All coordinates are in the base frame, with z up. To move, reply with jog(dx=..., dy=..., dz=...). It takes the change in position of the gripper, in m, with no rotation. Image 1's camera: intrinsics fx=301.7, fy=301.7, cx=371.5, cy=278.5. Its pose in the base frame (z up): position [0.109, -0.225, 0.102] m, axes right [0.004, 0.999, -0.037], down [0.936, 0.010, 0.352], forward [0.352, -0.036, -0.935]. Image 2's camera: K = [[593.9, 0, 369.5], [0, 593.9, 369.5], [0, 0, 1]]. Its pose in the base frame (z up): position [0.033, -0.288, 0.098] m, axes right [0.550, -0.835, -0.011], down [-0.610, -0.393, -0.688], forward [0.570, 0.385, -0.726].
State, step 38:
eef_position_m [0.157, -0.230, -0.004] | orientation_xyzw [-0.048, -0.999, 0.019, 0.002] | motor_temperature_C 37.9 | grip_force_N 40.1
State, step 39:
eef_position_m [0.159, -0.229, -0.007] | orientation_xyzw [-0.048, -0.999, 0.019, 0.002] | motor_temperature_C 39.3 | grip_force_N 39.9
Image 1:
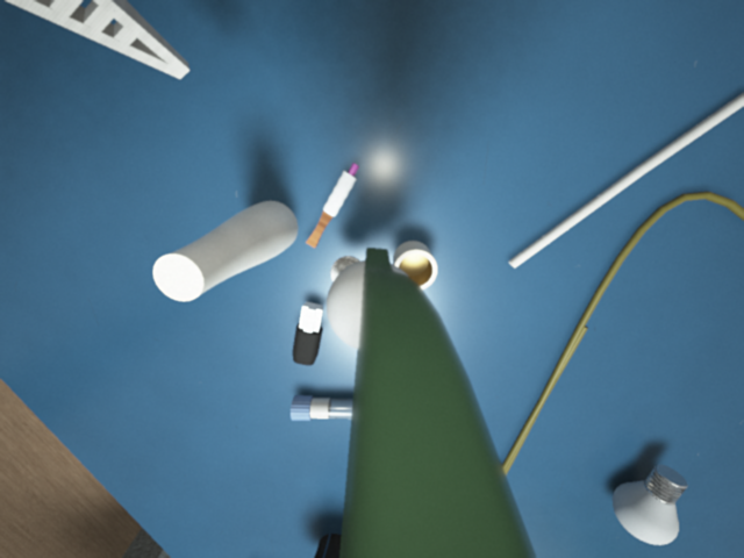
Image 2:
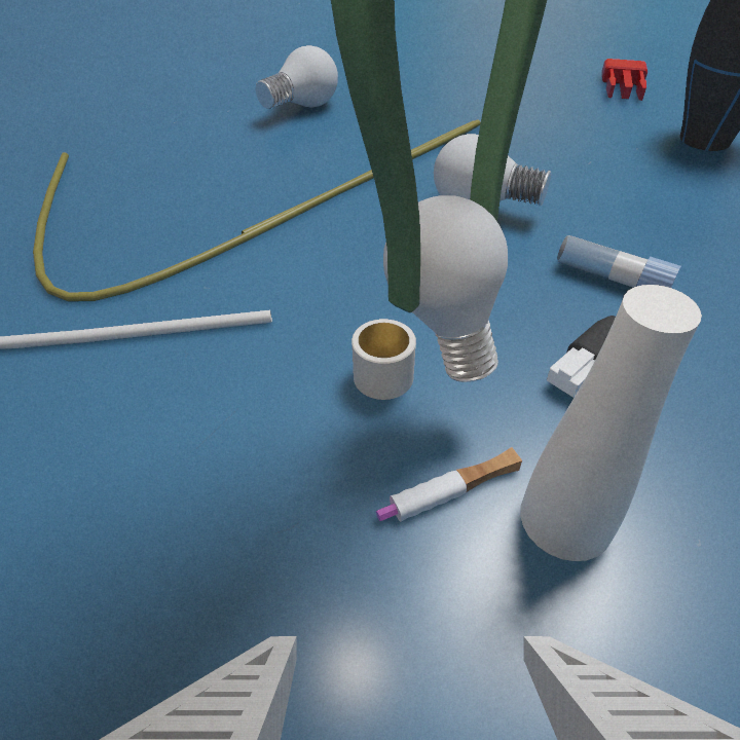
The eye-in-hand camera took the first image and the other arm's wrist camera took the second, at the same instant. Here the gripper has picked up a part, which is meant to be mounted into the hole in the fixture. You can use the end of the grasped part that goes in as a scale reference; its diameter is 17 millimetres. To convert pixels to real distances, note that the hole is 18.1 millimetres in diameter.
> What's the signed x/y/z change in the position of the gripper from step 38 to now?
[0.002, 0.001, -0.003]
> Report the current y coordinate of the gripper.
-0.229
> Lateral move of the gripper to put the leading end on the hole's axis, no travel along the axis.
jog(dx=0.002, dy=0.034, dz=0.000)
